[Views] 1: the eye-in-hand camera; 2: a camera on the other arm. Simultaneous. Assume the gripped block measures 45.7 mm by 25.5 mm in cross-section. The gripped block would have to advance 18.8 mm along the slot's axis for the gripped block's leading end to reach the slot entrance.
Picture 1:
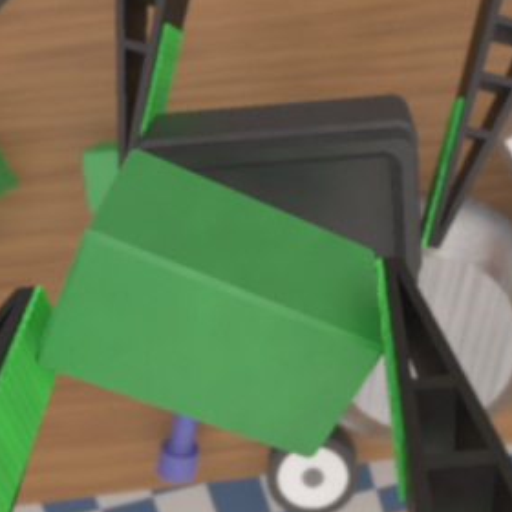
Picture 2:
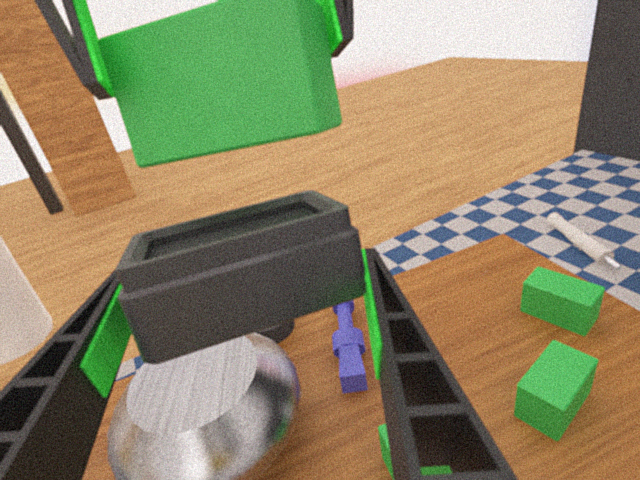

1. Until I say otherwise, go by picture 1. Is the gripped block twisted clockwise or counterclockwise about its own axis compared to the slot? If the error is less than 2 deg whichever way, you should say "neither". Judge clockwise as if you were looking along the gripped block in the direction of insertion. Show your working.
Across its leading end, its midline runs from (112, 207) to (340, 300)
Matched to the slot, that would run from (109, 265) to (353, 246)
So it's rolled about 32° clockwise
Answer: clockwise
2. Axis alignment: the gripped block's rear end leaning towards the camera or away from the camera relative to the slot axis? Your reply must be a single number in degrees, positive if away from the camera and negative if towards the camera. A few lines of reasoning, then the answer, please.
Leading end at (231, 255)
20 mm back along its center line: (216, 323)
If it were straight, that would be at (216, 320)
The difference has a component of 2.6 px away from the camera
At about 5.26 px/mm, that's 2.6 / 5.26 = 0.5 mm
Its rear end leans asin(0.5 / 20) = 1° that way, so its leading end points towards the camera
Answer: 1
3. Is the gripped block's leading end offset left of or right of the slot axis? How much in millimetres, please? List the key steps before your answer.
Leading end at (231, 255), slot at (281, 229)
Gap along the axis ≈ 18.8 mm
Pushed straight in, it lands at (241, 209)
Its miss has a component of 42.6 px left
Scale that way ≈ 4.96 px/mm
Offset = 42.6 / 4.96 = 8.6 mm
Answer: left, 8.6 mm
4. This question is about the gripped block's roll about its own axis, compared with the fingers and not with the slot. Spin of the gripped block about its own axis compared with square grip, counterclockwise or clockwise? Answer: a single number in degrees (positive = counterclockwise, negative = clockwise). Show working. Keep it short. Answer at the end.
Across its leading end, its midline runs from (112, 207) to (340, 300)
Square in the fingers, that would run from (109, 265) to (353, 246)
So it's rolled about 32° clockwise
Answer: -32
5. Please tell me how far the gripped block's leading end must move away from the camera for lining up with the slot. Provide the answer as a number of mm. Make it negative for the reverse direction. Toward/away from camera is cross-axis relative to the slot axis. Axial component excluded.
3.1
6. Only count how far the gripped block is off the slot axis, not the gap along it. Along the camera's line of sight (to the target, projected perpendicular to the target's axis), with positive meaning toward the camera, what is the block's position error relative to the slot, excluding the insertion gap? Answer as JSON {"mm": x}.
{"mm": 3.1}
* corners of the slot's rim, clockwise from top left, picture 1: (155, 179), (391, 160), (397, 274), (179, 292)
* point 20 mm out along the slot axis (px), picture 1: (275, 281)
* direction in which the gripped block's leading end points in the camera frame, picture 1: [-0.02, -0.48, 0.88]
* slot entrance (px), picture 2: (232, 221)
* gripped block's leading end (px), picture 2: (245, 146)
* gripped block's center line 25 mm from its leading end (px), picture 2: (218, 37)
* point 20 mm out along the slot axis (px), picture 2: (212, 147)
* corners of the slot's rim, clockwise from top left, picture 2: (147, 233), (301, 194), (328, 208), (137, 260)
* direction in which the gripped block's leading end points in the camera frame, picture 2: [0.19, 0.94, 0.28]
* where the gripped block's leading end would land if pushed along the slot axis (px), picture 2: (262, 218)
